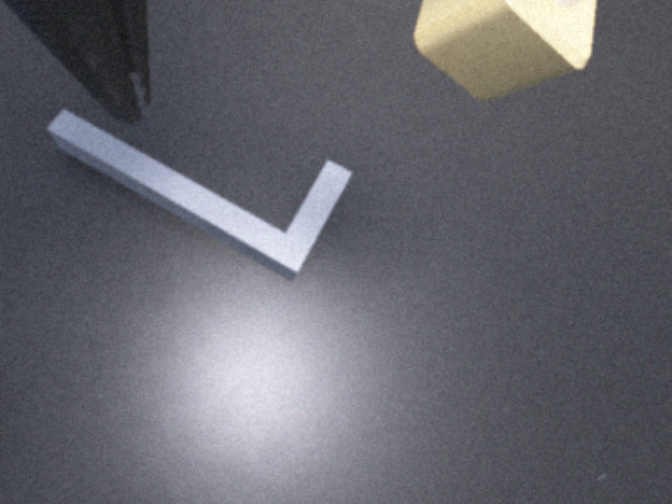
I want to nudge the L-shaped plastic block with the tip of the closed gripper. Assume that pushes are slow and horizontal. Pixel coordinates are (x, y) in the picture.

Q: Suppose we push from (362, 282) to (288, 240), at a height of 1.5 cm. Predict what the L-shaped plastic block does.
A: It slides along with almost no turn.
